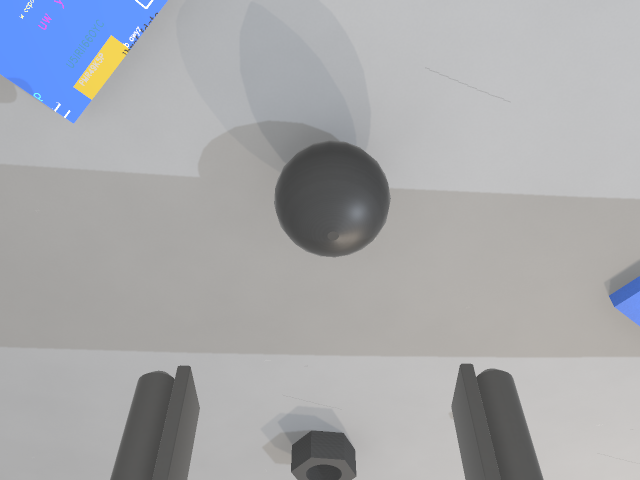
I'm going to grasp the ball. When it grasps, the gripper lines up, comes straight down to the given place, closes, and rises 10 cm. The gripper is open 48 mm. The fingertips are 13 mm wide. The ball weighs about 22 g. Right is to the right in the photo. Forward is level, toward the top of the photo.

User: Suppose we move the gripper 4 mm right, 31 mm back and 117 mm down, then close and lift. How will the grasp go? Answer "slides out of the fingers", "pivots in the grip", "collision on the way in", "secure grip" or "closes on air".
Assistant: secure grip

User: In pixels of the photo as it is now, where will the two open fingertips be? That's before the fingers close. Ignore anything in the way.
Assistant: [267, 176] and [399, 175]

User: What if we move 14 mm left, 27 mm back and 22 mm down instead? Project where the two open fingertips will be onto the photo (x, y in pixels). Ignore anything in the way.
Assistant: [164, 381] and [364, 380]

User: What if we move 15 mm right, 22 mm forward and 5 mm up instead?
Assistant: [265, 323] and [572, 321]

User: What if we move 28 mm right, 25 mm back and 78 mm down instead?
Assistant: [334, 229] and [489, 228]

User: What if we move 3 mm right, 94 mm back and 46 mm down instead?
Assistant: [261, 448] and [402, 447]

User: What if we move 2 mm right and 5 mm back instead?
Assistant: [207, 402] and [459, 401]

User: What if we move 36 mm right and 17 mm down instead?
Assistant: [382, 320] and [615, 318]
